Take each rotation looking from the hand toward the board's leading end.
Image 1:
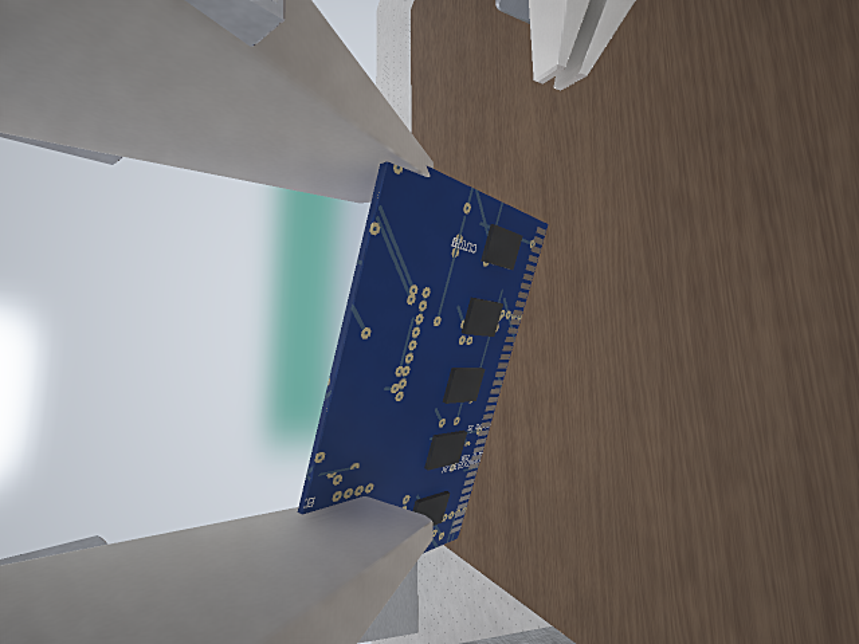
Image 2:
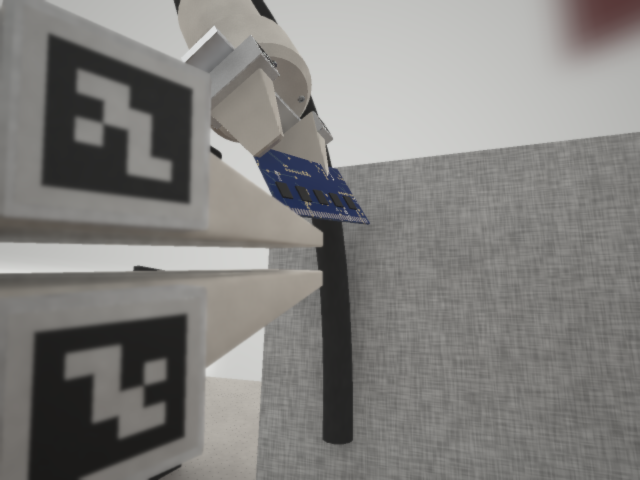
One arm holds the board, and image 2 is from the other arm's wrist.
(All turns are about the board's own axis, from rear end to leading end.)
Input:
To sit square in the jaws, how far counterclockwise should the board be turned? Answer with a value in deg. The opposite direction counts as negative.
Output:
18
